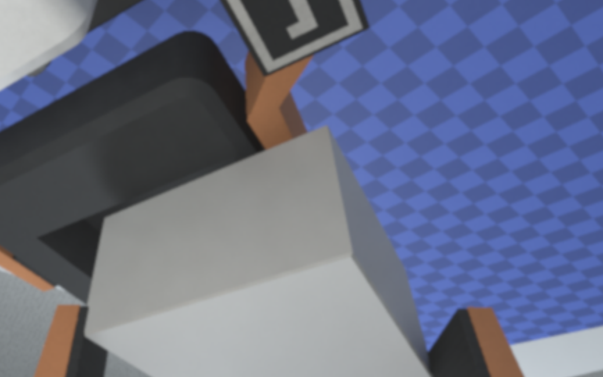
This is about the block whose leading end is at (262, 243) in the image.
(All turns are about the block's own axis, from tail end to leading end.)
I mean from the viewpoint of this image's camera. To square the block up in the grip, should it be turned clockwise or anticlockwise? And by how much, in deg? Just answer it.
Clockwise, 30°
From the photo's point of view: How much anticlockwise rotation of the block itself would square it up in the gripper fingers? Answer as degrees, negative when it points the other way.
-30
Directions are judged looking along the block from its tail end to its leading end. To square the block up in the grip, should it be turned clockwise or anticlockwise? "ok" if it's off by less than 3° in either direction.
Clockwise
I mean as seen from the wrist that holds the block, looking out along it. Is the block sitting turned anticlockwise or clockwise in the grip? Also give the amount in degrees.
Anticlockwise, 30°
